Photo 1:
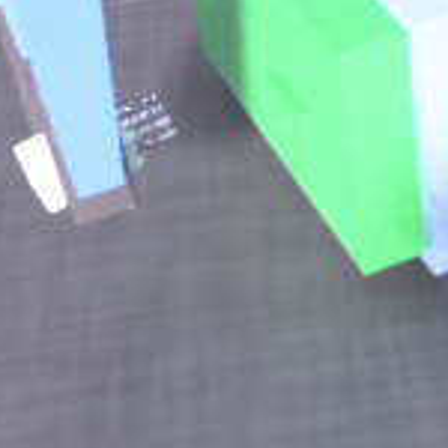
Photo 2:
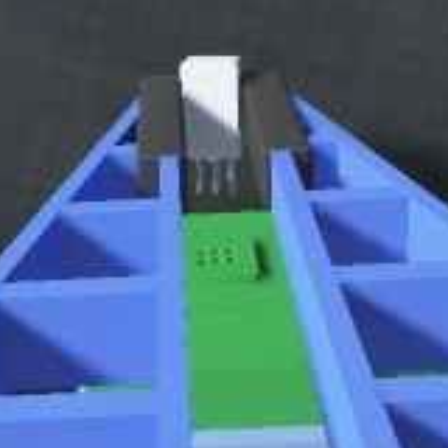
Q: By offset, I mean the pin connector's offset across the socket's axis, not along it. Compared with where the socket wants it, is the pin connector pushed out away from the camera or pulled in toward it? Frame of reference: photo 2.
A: Pulled in
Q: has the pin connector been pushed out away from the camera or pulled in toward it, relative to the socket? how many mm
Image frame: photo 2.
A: pulled in toward the camera, 8.5 mm
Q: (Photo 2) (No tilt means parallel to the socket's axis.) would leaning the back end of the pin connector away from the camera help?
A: no
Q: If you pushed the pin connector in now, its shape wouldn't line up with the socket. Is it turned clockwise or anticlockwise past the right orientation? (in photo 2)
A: It's turned clockwise past it.
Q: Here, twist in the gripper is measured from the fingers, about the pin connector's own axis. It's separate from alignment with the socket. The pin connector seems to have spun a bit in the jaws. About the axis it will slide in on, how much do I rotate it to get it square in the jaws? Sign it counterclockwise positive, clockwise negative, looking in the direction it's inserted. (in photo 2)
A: 12°
